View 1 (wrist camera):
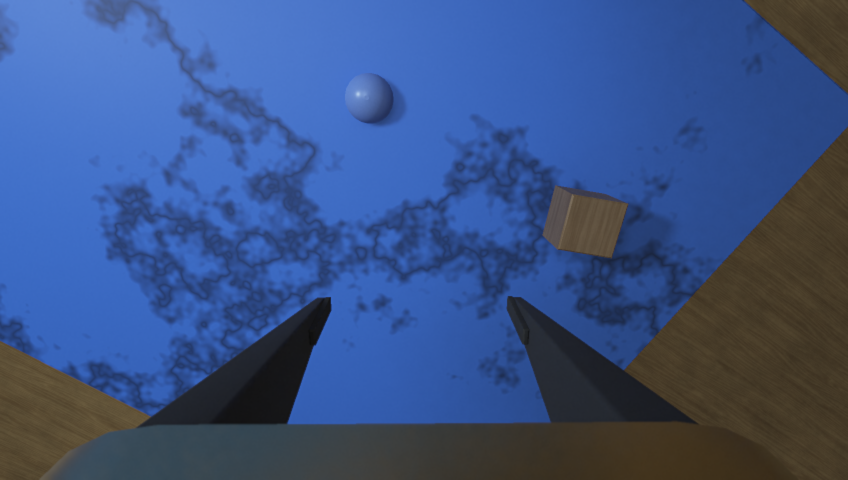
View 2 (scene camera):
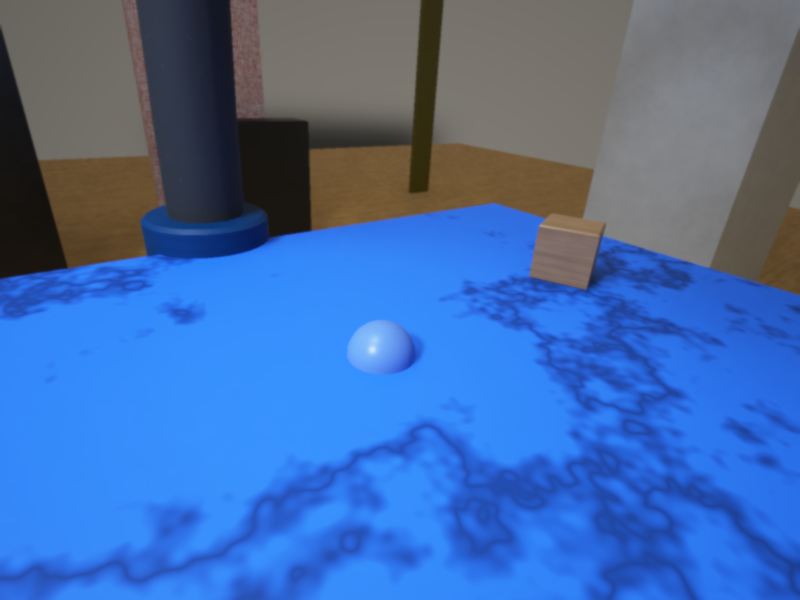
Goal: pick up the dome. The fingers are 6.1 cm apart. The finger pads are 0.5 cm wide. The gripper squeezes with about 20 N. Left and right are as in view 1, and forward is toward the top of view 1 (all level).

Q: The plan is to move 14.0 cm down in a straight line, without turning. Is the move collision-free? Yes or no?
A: Yes
